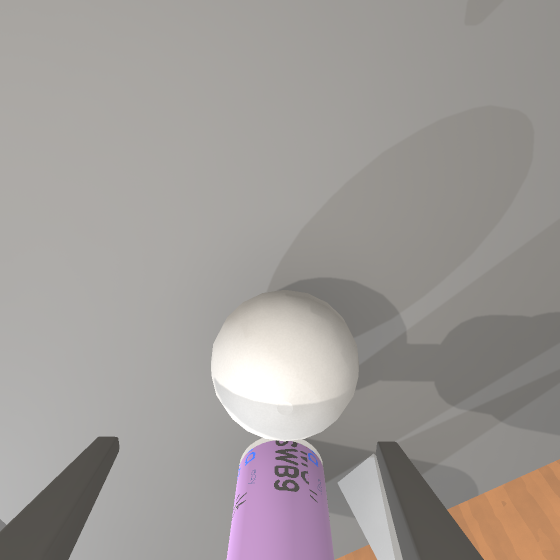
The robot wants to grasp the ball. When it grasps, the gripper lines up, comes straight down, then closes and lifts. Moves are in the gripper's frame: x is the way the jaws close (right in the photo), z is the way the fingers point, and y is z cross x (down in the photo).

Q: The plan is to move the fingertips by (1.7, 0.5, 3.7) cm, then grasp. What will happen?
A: It slips out of the fingers as they lift.
